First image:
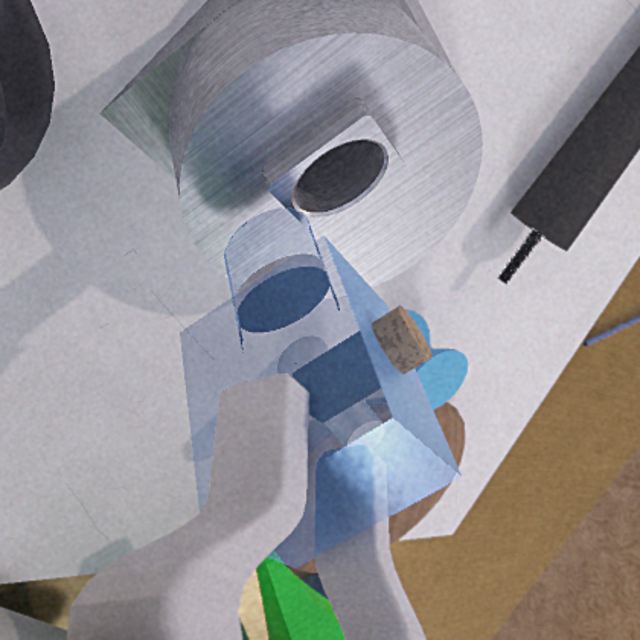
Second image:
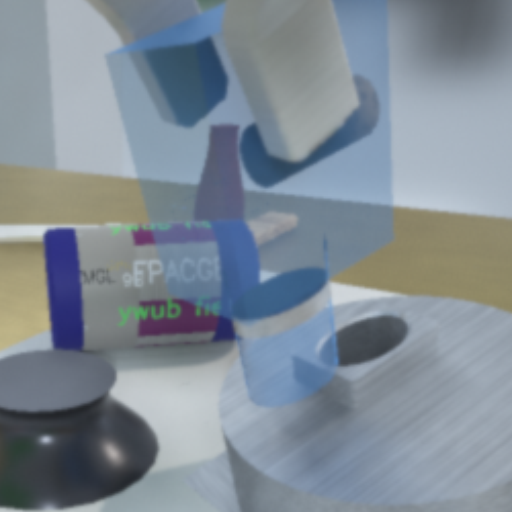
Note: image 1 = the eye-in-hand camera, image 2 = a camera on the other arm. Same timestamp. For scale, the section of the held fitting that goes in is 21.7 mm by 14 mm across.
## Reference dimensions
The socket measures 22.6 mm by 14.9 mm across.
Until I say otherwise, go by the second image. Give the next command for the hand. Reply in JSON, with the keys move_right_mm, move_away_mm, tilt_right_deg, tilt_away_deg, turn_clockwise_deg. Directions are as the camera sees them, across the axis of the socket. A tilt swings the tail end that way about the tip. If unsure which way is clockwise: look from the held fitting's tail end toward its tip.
{"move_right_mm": 15.1, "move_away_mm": 15.3, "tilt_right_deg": 2, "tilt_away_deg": -2, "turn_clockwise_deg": -1}

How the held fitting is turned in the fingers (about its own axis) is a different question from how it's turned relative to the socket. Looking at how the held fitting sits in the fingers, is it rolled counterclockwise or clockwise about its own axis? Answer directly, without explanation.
Counterclockwise
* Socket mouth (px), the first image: [340, 179]
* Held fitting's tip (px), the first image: [265, 238]
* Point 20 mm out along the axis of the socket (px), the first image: [366, 236]
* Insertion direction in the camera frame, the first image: [-0.29, -0.71, 0.64]
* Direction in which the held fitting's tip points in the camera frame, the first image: [-0.27, -0.69, 0.67]
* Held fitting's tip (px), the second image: [293, 380]
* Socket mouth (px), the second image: [363, 337]
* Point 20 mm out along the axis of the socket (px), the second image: [361, 255]
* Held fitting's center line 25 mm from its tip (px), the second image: [277, 273]
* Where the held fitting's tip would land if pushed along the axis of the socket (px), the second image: [293, 385]
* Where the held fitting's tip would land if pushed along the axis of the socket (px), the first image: [264, 235]
